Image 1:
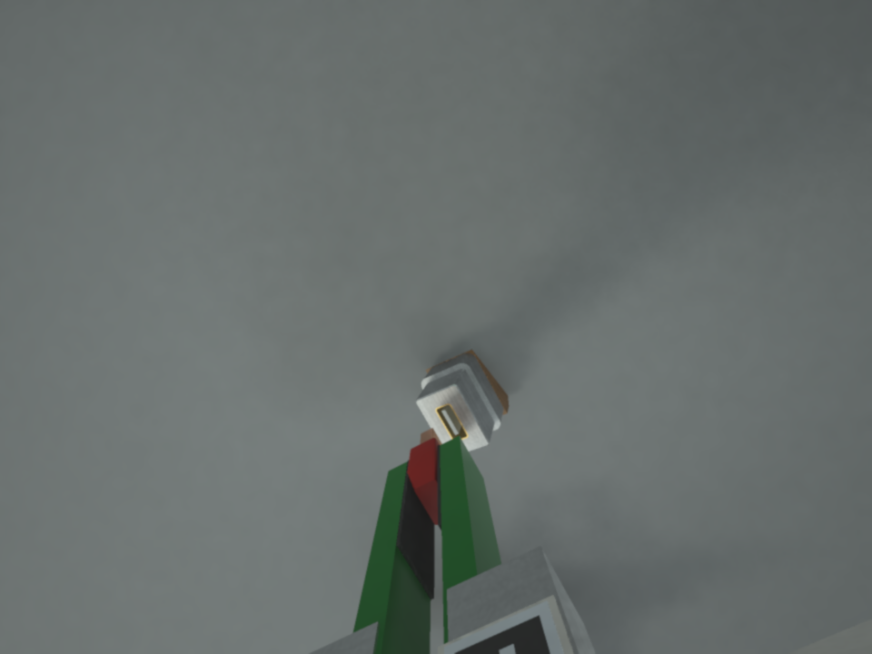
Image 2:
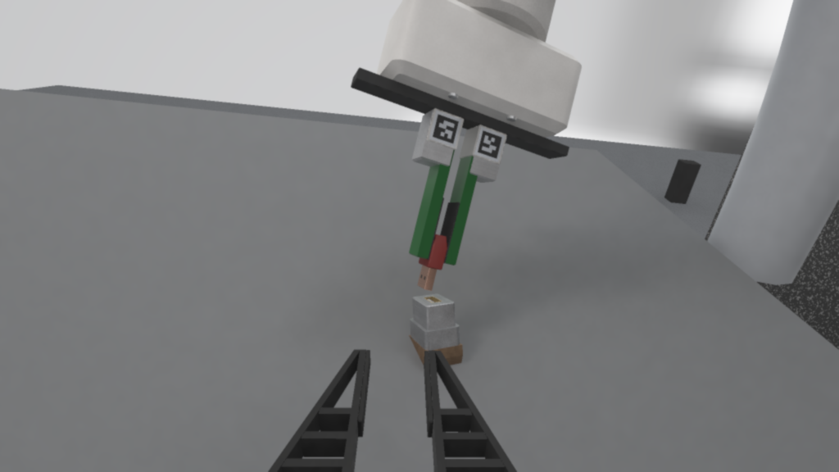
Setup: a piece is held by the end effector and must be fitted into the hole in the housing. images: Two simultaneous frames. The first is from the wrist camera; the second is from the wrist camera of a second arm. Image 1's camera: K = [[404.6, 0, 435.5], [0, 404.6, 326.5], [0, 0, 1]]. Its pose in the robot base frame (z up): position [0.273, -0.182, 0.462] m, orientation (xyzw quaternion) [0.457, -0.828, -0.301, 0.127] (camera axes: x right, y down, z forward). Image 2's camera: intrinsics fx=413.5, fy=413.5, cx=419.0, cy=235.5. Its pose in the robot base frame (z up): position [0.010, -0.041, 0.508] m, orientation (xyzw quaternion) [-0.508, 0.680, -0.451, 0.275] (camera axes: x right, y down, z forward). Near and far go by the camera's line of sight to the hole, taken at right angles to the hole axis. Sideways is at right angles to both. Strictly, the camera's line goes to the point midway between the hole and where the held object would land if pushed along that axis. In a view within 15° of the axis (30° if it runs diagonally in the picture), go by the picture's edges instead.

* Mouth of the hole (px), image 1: [451, 422]
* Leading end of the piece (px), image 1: [435, 445]
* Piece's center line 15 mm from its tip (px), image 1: [435, 470]
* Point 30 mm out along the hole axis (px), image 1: [425, 482]
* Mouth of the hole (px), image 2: [432, 299]
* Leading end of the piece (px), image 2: [424, 288]
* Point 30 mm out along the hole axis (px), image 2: [430, 245]
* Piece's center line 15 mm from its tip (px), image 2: [431, 261]
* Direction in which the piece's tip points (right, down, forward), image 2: [-0.24, 0.97, 0.00]
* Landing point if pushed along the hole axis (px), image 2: [425, 301]
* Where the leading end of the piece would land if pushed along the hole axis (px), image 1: [441, 433]
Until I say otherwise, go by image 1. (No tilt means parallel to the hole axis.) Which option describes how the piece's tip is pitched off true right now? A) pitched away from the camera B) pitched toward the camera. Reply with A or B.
A
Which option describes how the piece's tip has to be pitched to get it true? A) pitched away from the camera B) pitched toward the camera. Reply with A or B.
B
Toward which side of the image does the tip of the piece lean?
Left
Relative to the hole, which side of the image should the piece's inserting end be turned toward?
Right
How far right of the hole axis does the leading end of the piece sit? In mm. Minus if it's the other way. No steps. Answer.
-1.7
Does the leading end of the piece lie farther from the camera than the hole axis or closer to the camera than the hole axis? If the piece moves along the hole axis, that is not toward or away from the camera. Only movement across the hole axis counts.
Farther
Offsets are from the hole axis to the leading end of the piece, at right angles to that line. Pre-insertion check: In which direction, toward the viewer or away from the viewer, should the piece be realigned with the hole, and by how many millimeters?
Toward the viewer, 5.5 mm
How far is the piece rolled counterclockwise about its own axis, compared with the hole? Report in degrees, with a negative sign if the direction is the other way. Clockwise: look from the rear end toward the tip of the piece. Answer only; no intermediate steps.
-0.8
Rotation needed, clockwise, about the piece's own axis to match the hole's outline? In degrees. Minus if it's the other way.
-0.8
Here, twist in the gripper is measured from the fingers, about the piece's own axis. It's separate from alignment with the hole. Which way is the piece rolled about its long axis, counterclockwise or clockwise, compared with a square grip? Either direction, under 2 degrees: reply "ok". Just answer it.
ok
